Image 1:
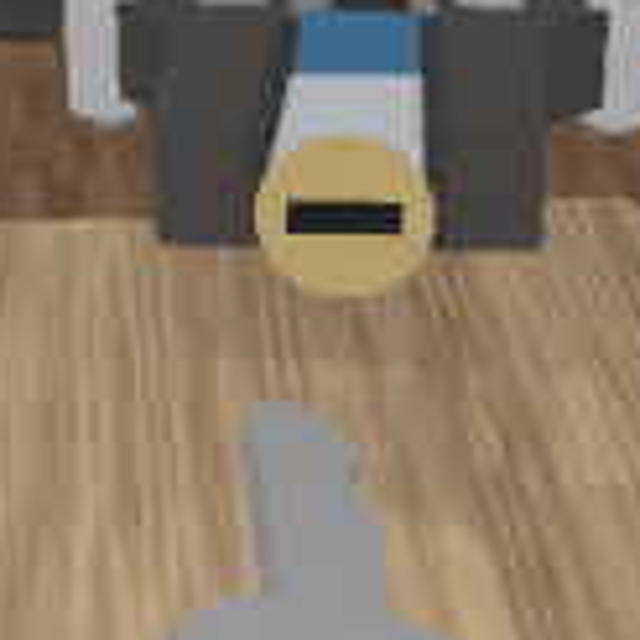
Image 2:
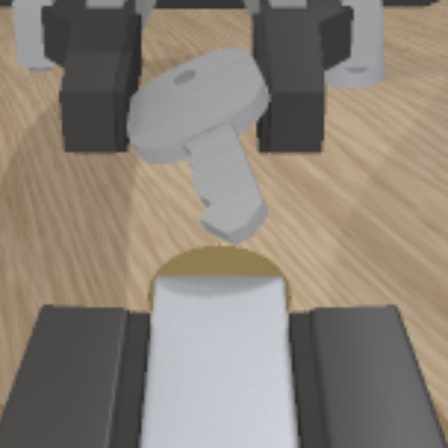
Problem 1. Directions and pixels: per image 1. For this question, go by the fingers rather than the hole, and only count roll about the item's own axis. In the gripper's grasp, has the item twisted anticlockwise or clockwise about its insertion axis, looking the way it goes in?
Clockwise
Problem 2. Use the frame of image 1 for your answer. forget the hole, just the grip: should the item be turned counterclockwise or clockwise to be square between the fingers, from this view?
counterclockwise
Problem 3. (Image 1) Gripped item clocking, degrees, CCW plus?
-23.7°
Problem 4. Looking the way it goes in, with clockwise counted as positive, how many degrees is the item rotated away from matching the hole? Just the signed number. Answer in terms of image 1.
+23.7
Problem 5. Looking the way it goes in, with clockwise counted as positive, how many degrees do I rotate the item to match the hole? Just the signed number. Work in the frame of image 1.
-23.7
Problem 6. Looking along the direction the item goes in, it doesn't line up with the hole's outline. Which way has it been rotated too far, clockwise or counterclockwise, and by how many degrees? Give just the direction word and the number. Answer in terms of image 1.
clockwise 23.7
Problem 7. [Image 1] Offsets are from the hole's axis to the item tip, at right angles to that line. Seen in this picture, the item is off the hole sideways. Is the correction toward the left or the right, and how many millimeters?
Toward the right, 2 mm
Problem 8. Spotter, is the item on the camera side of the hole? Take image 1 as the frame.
No
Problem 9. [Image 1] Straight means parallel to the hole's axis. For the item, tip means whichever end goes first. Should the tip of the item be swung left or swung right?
It should be swung right.
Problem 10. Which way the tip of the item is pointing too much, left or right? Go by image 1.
It points too much to the left.
